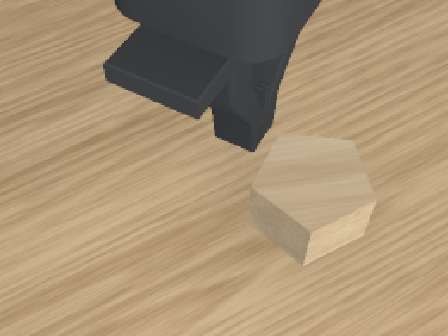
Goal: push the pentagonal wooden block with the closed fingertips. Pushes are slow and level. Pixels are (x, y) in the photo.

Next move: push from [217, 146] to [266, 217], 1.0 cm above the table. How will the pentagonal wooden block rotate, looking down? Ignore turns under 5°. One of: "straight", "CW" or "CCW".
CCW
